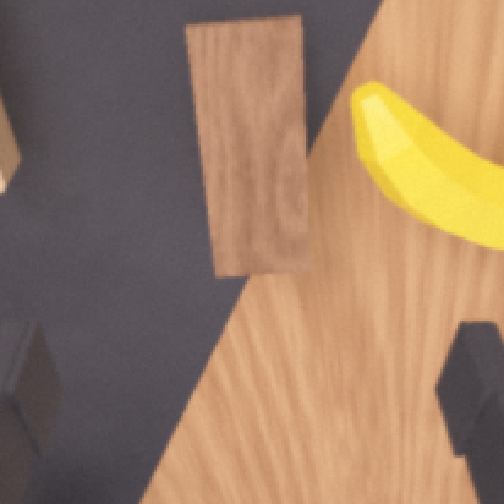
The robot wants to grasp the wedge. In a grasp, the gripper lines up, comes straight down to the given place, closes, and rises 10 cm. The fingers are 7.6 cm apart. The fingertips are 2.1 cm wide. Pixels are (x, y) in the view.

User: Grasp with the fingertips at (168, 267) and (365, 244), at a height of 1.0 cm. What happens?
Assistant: It's held firmly, and lifts cleanly.
